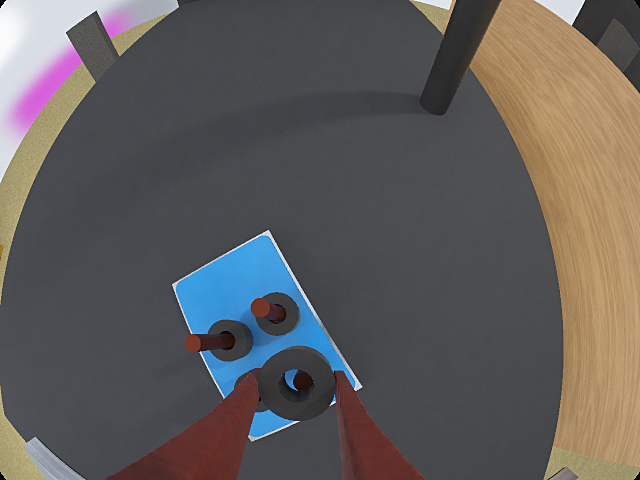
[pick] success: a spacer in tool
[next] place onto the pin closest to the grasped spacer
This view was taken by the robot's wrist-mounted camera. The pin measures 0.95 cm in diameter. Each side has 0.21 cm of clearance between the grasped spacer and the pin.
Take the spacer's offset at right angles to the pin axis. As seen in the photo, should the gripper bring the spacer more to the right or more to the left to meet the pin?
It should bring it more to the right.
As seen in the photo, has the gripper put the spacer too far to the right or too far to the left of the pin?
It has put it too far to the left.
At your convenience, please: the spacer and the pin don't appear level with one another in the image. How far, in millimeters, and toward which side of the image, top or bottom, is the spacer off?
Toward the top, 3.0 mm
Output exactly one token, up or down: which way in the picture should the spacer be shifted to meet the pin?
down
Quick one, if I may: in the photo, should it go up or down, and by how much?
Down, 3.0 mm
